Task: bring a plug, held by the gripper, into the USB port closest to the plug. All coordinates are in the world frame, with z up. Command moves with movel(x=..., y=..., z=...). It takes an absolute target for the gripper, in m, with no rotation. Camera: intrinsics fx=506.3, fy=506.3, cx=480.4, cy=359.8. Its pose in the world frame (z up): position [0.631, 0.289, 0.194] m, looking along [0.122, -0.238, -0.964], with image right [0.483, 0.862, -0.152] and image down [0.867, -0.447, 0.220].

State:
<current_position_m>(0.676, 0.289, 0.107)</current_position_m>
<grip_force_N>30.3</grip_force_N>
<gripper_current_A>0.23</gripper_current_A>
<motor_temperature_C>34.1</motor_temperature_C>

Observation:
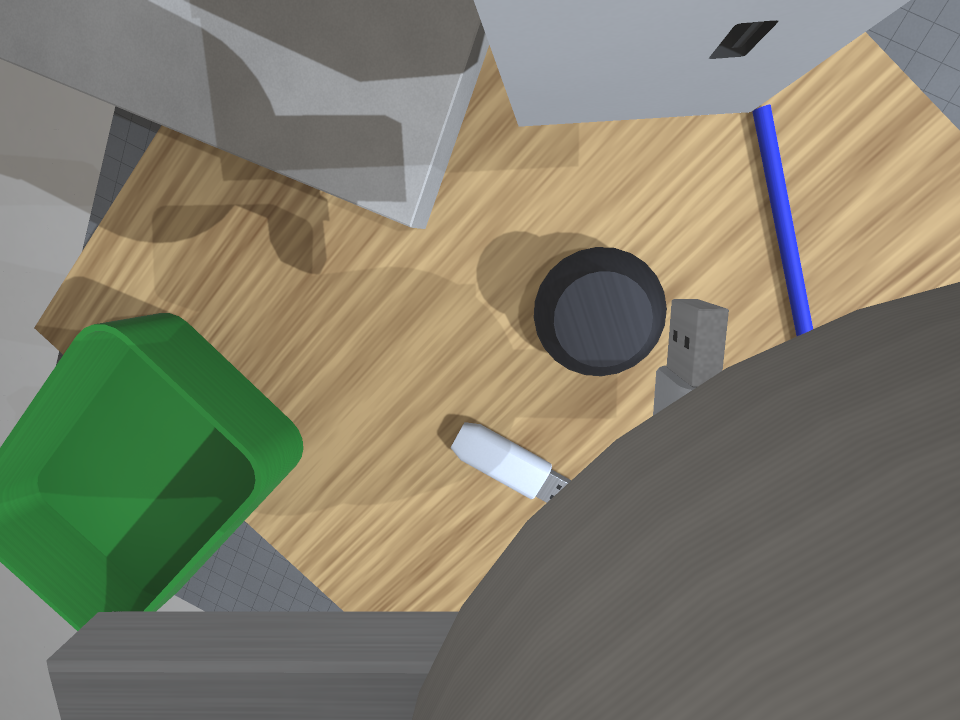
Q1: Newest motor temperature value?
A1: 34.1 C

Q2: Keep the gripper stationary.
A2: movel(x=0.676, y=0.289, z=0.107)
